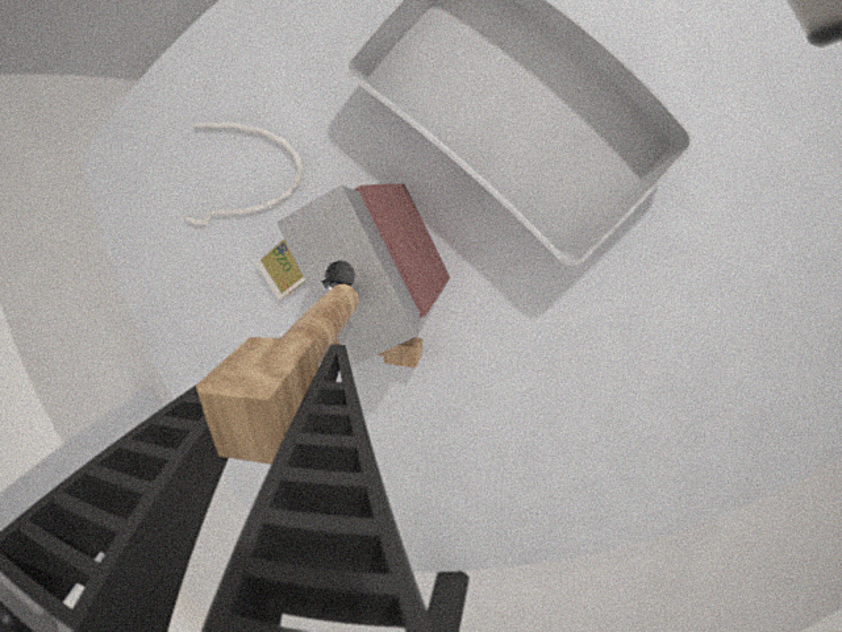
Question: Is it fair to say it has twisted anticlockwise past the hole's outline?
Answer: No
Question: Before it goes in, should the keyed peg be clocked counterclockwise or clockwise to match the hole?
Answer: counterclockwise
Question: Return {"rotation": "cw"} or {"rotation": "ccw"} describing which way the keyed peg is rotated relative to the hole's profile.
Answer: {"rotation": "cw"}
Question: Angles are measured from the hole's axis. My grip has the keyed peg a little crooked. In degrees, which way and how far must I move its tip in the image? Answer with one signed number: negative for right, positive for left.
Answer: 2°
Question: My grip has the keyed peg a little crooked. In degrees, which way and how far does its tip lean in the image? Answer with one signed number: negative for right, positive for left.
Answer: -2°
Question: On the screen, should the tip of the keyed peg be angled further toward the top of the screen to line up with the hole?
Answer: No
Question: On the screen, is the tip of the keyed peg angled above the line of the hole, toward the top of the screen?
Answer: Yes
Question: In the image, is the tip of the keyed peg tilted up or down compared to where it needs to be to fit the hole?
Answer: up
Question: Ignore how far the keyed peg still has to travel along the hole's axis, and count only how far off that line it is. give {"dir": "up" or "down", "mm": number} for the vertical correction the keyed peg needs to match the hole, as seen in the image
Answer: {"dir": "up", "mm": 8.5}
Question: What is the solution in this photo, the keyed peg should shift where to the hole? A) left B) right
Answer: A
